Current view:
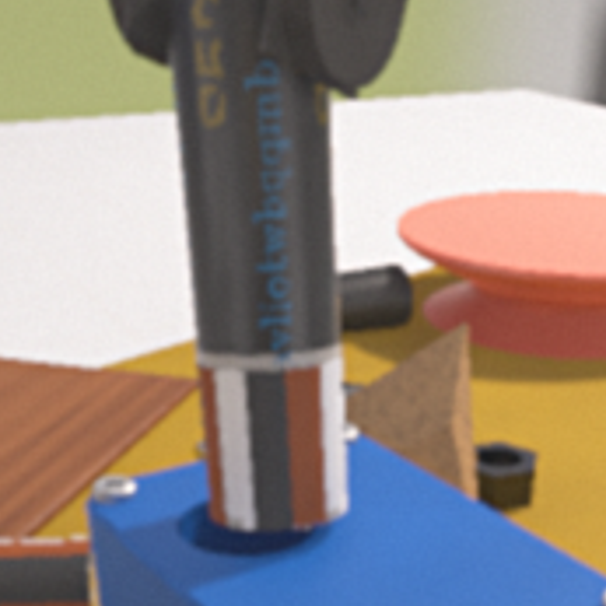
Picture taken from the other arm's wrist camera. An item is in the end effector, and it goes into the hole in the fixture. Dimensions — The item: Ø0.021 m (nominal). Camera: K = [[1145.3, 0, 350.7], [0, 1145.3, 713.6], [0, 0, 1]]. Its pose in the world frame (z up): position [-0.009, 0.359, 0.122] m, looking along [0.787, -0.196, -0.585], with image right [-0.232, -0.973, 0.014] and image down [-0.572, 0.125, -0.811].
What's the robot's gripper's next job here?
Tilt the item's back end 10 degrees closer to the camera, pivoting on its tip. Move the item 0.005 m left. Then slide it straight in.
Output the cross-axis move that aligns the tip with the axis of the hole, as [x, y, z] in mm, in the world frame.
[0.6, 4.8, 0.0]
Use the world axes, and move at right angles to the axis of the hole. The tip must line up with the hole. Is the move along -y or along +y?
+y
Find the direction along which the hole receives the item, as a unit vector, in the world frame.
[0.00, 0.00, -1.00]
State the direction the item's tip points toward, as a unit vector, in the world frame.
[-0.18, -0.01, -0.98]
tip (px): [278, 511]
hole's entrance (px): [247, 523]
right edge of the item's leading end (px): [346, 508]
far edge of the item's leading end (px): [277, 494]
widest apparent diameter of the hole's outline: 140 px
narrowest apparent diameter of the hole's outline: 62 px
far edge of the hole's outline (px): [247, 493]
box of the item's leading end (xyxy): [210, 493, 346, 532]
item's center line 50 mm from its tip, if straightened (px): [269, 156]
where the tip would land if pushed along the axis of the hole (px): [278, 522]
